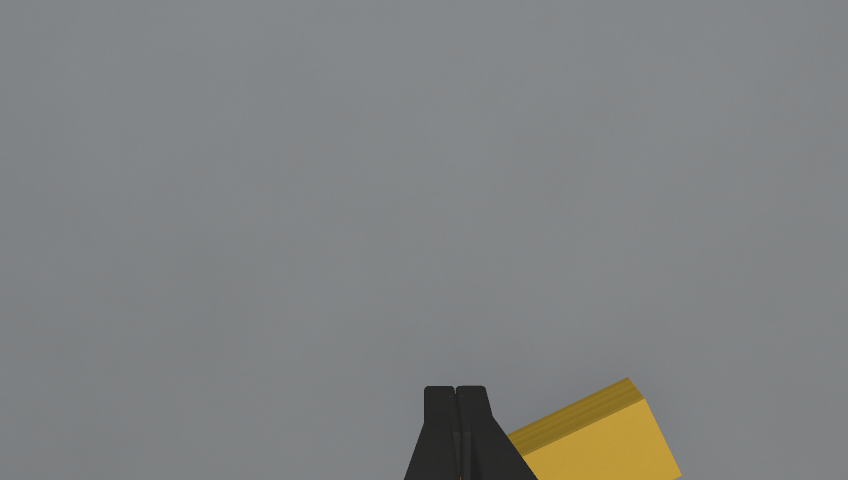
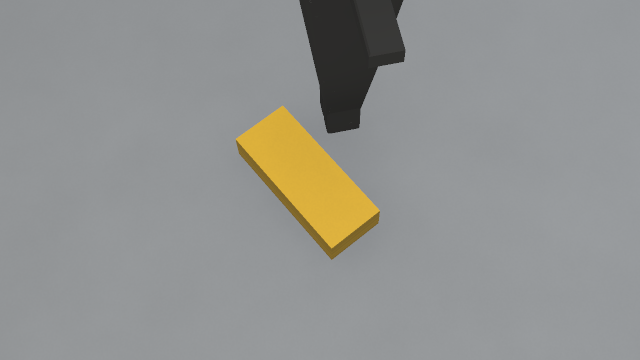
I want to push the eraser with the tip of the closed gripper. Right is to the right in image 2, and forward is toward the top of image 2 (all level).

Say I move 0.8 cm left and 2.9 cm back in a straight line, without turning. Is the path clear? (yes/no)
no
